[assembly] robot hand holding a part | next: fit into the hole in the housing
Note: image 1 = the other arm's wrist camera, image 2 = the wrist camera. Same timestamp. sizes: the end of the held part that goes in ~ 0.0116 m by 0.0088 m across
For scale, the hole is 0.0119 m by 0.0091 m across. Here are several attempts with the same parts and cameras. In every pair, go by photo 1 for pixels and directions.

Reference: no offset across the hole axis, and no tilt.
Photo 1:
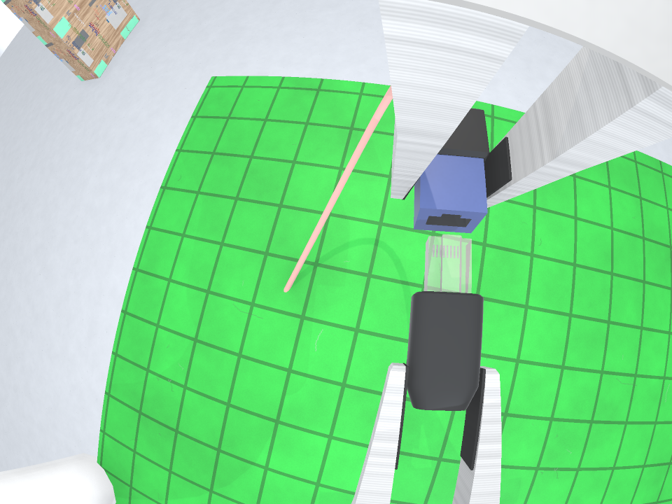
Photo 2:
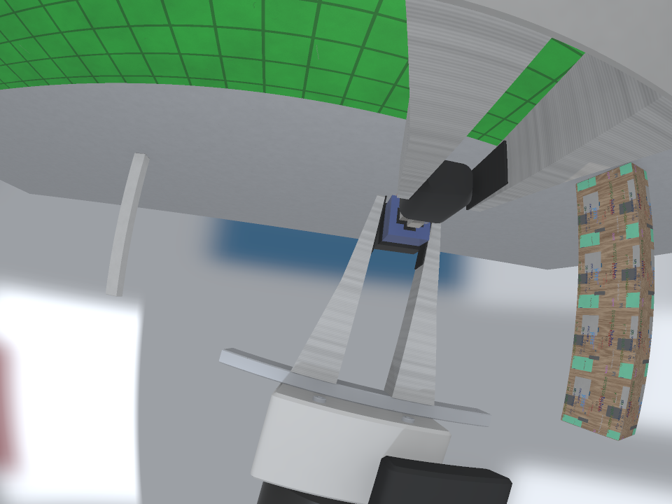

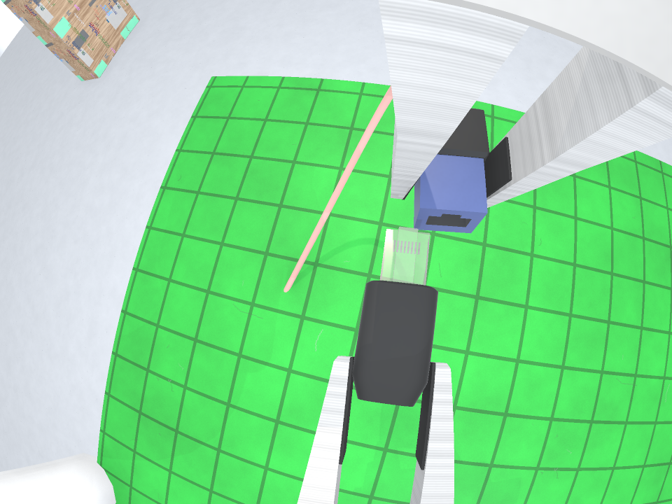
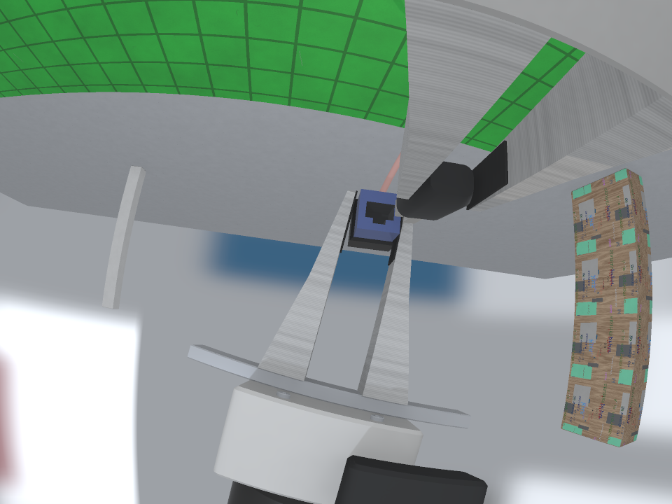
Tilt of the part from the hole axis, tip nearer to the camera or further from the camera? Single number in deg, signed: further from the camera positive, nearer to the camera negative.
5.3
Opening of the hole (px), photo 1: (448, 221)
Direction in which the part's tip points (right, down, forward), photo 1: [0.17, -0.94, 0.31]

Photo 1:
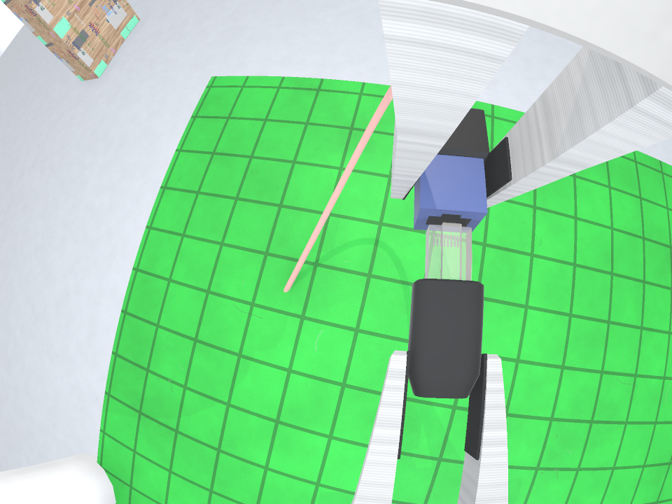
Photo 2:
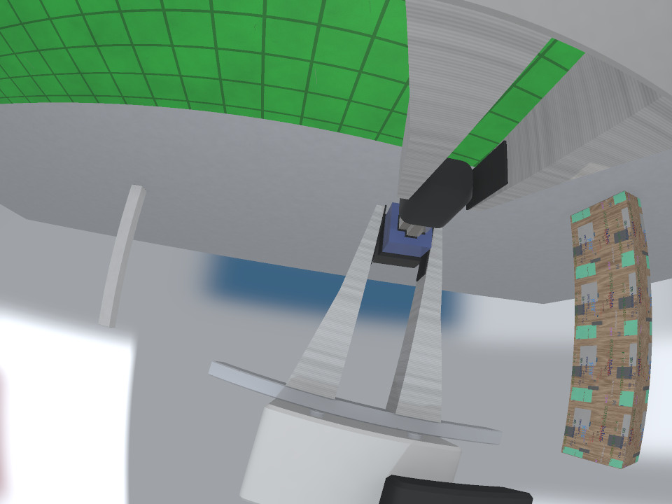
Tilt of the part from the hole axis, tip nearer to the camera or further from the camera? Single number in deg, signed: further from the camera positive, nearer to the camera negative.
0.0
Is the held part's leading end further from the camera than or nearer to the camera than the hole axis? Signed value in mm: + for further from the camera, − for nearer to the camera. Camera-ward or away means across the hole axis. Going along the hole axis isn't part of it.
-0.1
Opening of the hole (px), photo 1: (448, 221)
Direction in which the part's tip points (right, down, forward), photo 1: [0.09, -0.97, 0.24]

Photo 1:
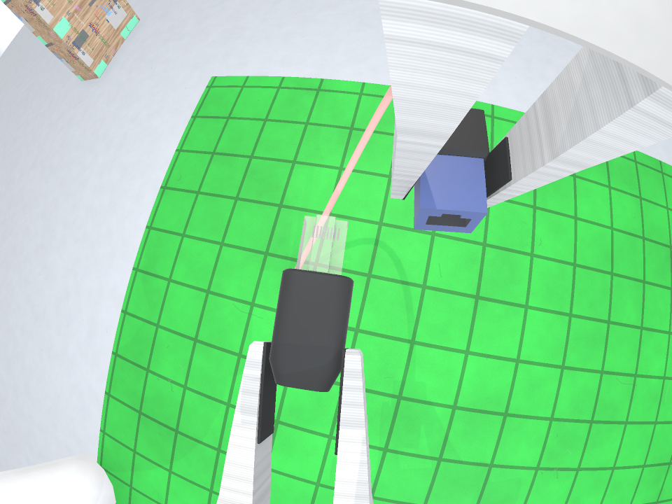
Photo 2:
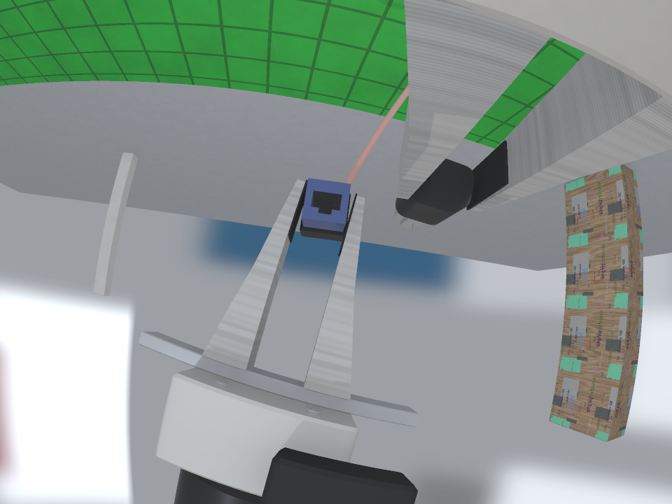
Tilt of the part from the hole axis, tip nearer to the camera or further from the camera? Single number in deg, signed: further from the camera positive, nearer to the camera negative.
-0.6
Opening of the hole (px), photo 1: (448, 221)
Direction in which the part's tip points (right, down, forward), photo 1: [0.14, -0.96, 0.23]
